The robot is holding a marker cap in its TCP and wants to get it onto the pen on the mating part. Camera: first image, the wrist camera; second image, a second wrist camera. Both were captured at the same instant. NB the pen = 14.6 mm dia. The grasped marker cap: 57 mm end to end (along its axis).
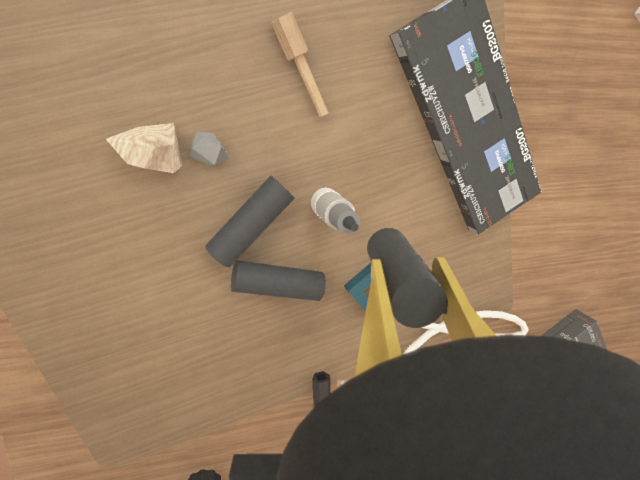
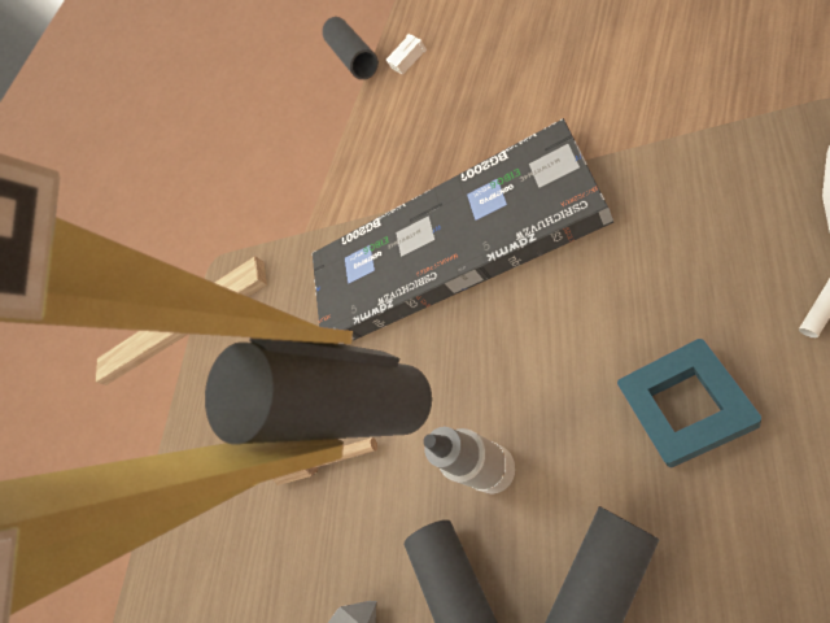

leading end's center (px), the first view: (387, 247)
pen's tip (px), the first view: (354, 227)
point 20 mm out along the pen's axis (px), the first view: (369, 240)
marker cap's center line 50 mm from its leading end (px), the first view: (413, 294)
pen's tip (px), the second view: (429, 440)
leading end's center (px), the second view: (402, 399)
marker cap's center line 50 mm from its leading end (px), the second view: (263, 393)
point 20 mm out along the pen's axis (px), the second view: (397, 426)
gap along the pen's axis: 25 mm
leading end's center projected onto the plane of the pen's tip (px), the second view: (442, 420)
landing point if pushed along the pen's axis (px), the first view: (367, 230)

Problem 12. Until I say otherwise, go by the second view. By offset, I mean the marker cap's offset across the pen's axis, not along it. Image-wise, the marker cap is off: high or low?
High

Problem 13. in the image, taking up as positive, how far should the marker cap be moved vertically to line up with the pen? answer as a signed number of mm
-7 mm

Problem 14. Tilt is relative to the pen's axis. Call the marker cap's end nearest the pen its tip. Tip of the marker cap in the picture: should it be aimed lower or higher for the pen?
lower

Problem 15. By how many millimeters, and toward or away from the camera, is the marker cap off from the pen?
1 mm toward the camera.

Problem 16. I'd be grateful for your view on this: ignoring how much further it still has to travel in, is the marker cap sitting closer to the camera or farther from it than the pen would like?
closer
